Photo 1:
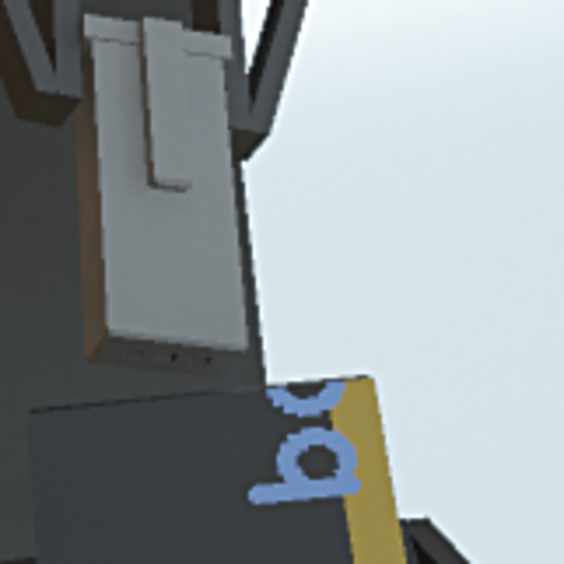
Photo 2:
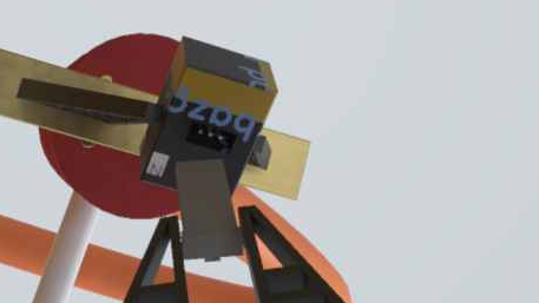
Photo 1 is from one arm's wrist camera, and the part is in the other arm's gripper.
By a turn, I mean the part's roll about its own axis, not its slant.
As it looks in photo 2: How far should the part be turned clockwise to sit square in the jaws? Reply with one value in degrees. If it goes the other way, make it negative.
-4
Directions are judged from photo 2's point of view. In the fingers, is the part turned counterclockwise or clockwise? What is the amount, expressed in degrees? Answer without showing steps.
clockwise, 4 degrees
